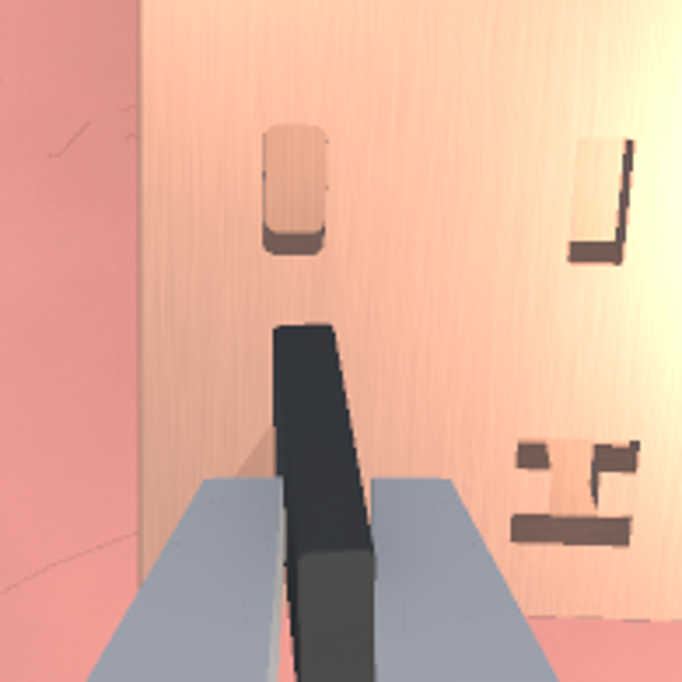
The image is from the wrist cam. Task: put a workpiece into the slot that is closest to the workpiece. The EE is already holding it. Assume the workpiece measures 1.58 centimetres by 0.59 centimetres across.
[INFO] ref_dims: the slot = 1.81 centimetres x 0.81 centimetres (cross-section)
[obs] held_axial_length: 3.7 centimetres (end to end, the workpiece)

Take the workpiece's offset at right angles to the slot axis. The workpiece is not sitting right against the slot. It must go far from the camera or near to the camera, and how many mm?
Far from the camera, by 4.5 mm.

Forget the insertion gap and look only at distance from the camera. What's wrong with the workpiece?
Too close to the camera.

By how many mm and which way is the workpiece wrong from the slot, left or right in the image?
2.4 mm right

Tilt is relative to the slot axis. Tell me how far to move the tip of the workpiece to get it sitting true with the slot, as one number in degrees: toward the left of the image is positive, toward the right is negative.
-5°
